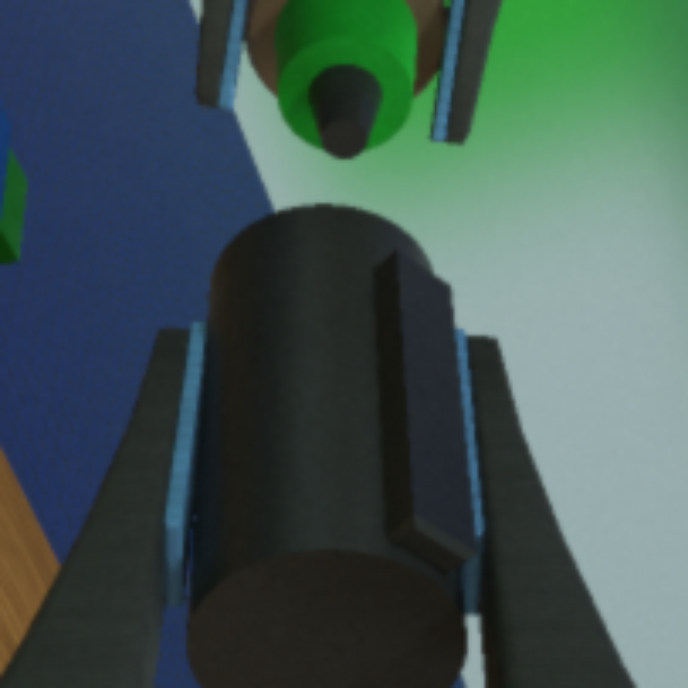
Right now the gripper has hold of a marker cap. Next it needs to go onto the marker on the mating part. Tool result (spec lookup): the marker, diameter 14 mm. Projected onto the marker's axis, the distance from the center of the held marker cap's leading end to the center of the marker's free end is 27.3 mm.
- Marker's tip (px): (344, 139)
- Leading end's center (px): (322, 291)
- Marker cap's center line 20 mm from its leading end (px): (325, 488)
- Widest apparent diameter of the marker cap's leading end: 226 px
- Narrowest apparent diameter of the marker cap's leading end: 173 px
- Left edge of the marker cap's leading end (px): (209, 290)
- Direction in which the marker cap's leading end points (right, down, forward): [0.00, -0.52, 0.86]
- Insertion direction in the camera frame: [0.03, -0.46, 0.89]
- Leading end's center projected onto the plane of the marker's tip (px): (328, 103)

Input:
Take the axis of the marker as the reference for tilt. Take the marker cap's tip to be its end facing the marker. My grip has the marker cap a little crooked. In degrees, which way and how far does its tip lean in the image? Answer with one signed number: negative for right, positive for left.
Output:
2°

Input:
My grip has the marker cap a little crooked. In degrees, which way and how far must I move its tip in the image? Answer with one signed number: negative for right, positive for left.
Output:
-2°

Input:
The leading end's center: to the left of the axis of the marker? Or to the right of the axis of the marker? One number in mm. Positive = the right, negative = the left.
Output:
-2

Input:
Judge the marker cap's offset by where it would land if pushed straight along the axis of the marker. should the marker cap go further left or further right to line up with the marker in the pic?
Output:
further right

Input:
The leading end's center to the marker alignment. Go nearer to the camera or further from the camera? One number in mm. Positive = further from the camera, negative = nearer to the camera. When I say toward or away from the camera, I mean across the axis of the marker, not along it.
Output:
+4

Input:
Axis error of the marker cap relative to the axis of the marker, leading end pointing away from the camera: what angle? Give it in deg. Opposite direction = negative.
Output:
-4

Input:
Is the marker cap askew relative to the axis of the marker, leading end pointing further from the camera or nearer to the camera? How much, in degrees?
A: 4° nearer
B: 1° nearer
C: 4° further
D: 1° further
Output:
A
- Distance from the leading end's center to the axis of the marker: 4 mm
